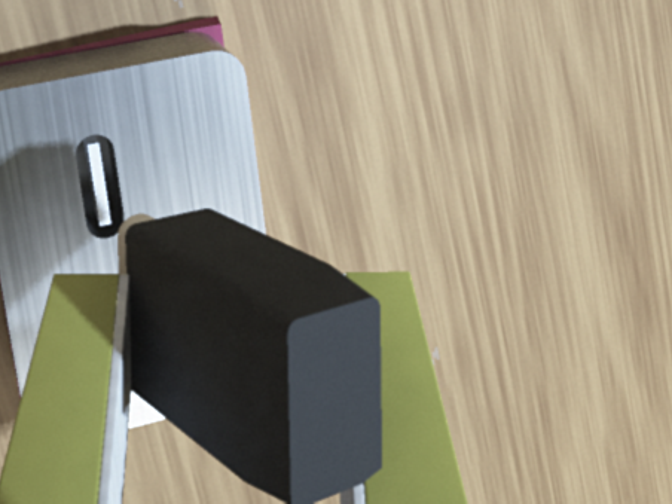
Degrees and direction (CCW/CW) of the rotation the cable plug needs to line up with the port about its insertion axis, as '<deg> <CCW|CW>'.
7 CCW

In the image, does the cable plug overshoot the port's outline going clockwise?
Yes.

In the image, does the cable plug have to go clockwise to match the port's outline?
No.

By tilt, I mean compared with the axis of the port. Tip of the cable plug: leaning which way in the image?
Left

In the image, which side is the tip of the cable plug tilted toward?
Left

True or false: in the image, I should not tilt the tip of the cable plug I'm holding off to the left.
True
